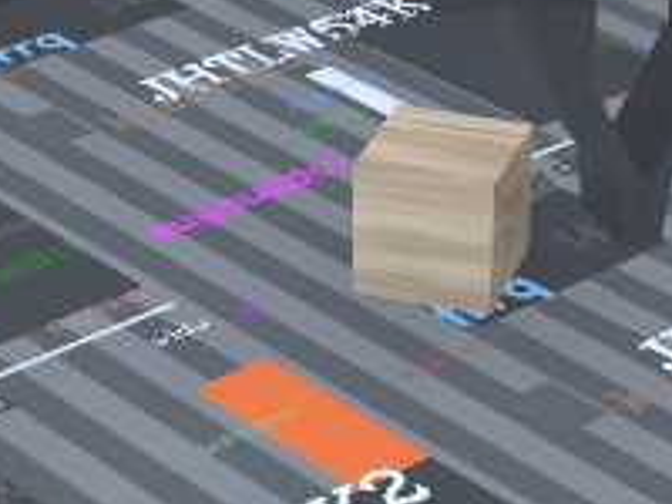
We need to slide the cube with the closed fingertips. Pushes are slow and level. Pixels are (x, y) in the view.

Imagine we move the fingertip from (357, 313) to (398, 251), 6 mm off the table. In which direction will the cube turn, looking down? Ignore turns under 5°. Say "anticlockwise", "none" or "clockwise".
clockwise
